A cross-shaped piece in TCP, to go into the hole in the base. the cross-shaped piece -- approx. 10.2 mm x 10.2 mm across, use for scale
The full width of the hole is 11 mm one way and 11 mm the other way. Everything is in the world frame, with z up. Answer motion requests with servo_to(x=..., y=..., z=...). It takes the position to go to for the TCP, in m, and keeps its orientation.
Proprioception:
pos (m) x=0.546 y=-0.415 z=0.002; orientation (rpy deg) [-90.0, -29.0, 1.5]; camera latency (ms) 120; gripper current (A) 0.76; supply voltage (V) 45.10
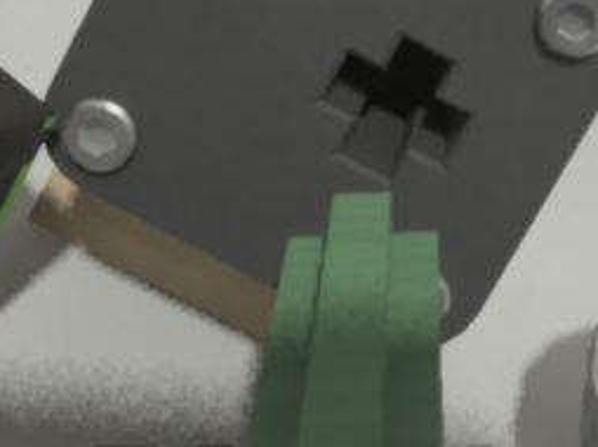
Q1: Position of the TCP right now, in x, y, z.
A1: x=0.546 y=-0.415 z=0.002
